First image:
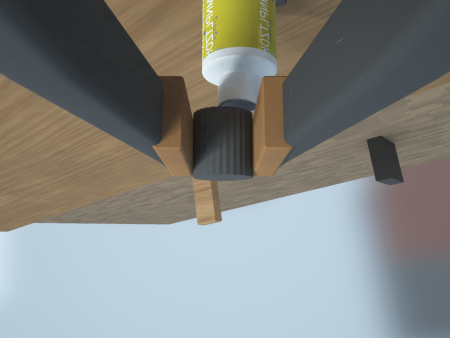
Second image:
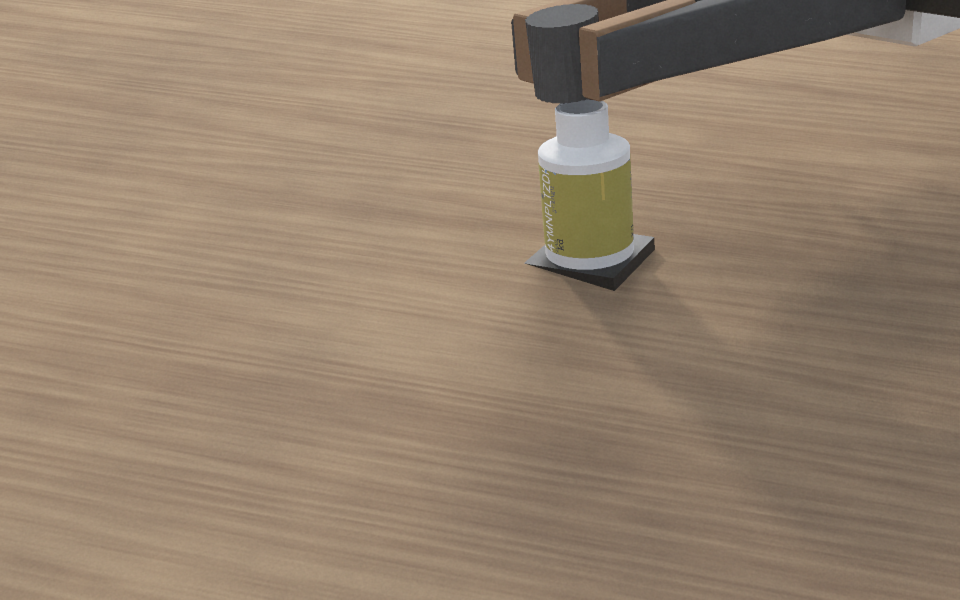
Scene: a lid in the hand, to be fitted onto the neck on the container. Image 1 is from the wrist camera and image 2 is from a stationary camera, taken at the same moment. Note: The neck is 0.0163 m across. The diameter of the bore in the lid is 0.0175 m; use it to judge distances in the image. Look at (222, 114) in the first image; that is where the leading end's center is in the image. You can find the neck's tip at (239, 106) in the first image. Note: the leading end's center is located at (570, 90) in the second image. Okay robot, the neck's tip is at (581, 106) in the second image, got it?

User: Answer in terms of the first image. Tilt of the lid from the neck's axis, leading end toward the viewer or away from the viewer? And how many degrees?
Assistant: Toward, 4 deg
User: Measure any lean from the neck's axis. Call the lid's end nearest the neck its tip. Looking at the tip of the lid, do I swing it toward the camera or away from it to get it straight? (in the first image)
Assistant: Away
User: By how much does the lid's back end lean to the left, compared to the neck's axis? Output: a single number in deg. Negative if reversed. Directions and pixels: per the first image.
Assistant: 0
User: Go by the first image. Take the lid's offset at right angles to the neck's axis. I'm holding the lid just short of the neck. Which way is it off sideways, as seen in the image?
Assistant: Left.
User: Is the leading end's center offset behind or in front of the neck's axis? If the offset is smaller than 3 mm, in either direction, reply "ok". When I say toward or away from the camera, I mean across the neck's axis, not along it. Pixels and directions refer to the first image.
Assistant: ok
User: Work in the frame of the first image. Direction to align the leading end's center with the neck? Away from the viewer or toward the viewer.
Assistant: Away
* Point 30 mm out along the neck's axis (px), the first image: (240, 184)
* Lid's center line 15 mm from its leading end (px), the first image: (222, 154)
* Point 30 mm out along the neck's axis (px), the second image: (575, 9)
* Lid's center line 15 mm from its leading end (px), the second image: (564, 43)
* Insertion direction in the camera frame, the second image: [0.09, 0.88, 0.46]
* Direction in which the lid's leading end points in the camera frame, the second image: [0.15, 0.86, 0.49]
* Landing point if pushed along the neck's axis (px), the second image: (570, 101)
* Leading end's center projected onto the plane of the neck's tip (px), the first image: (222, 105)
